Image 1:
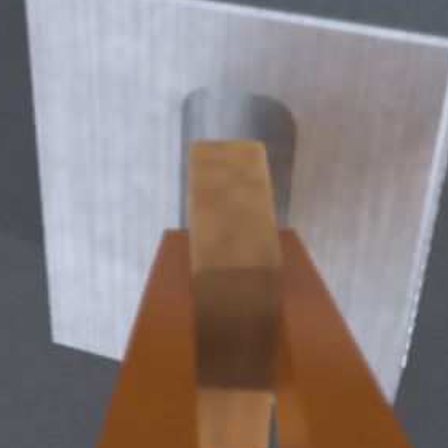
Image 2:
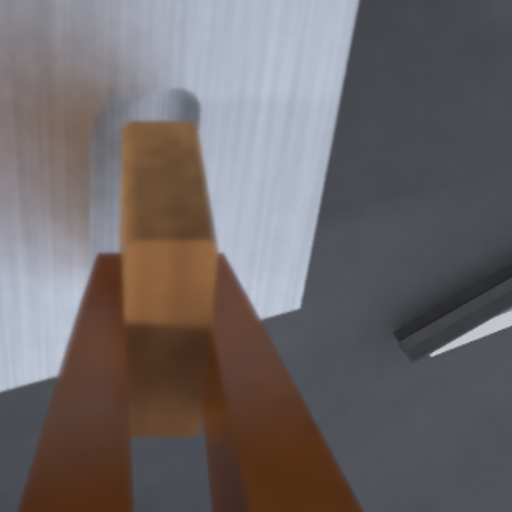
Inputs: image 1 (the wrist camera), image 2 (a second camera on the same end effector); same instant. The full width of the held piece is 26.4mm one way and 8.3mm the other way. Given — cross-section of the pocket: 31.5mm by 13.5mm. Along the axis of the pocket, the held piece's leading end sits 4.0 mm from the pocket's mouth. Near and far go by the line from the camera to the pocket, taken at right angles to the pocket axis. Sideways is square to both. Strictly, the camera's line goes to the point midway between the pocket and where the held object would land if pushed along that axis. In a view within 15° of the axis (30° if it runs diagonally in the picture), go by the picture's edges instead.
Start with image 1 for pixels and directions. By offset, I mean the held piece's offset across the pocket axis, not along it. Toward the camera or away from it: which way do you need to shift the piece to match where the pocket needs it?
Toward
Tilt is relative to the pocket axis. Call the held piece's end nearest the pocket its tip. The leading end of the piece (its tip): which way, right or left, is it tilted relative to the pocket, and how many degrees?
Left, 20°
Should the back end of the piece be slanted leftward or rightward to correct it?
It should be slanted leftward.
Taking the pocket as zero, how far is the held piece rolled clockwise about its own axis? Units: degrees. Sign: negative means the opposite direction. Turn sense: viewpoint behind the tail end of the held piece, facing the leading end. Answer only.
0
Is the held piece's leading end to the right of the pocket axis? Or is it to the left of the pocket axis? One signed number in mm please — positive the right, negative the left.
0.5
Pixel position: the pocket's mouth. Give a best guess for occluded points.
[233, 209]
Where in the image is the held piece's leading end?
[222, 235]
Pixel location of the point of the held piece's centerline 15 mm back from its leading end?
[229, 325]
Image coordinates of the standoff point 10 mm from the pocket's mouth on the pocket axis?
[205, 257]
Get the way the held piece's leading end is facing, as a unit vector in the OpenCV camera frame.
[0.00, -0.60, 0.80]
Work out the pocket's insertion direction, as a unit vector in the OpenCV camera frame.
[0.36, -0.54, 0.76]
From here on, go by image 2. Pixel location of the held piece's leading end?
[155, 220]
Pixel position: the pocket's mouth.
[142, 208]
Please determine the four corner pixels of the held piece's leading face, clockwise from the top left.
[121, 120], [199, 120], [185, 306], [118, 306]
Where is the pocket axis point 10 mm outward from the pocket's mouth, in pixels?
[177, 259]
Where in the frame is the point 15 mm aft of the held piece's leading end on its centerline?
[162, 305]
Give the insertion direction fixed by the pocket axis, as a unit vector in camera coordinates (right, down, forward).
[-0.36, -0.59, 0.72]
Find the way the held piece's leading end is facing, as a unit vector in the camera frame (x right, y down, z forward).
[0.00, -0.60, 0.80]
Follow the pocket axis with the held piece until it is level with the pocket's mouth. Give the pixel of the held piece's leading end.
[142, 201]
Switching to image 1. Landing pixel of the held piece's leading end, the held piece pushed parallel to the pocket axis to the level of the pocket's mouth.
[233, 217]
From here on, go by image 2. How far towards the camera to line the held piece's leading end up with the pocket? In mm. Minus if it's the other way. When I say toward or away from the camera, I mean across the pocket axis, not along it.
-1.0
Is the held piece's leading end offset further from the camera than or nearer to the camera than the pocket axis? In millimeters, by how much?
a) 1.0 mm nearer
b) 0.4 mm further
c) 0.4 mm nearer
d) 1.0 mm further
a
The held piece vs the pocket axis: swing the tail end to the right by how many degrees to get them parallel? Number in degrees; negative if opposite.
17
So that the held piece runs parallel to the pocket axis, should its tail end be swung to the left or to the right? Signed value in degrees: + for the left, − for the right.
-17
